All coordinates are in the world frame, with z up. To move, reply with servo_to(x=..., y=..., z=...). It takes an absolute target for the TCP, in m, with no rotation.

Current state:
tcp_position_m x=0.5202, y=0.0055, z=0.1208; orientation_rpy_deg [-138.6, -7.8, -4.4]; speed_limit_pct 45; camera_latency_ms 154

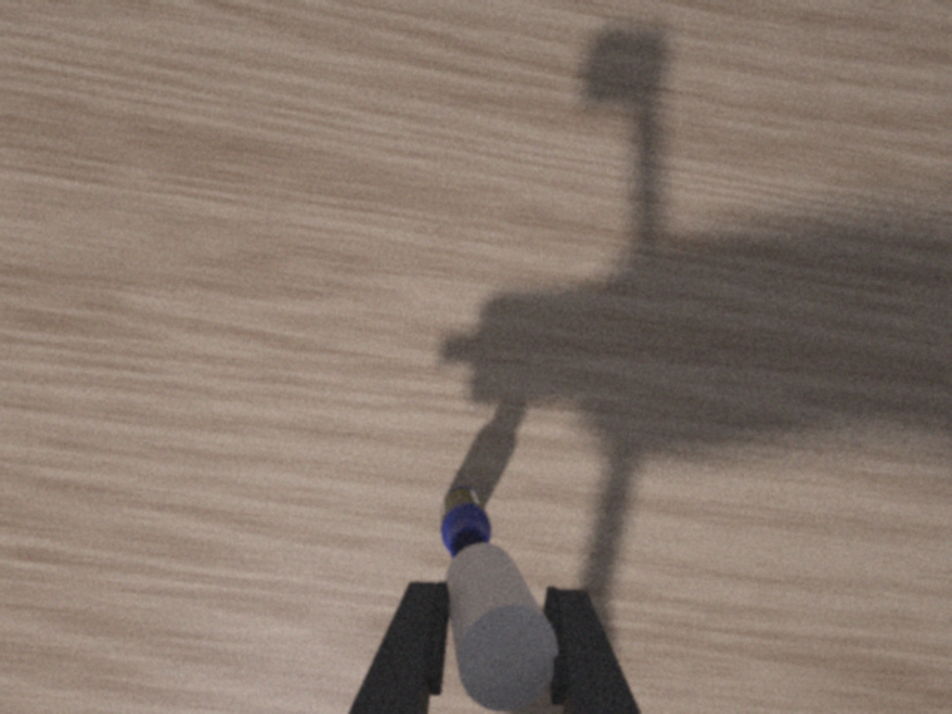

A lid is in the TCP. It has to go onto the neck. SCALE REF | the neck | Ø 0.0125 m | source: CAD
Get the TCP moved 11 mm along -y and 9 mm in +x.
servo_to(x=0.5292, y=-0.0055, z=0.1208)
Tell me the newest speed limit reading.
45%
